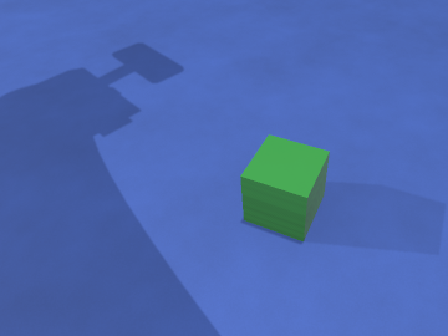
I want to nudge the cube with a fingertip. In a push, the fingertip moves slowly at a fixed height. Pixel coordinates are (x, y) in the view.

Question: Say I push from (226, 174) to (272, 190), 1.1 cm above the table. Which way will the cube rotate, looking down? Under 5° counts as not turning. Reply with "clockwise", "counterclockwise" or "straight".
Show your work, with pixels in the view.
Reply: In the view, it goes mostly right.
The center of mass is at (285, 186). Projected to the push's height, it's at (285, 194).
The push's line passes through the center of mass.
Pushing right, through the center of mass, slides it with almost no turn.
Answer: straight
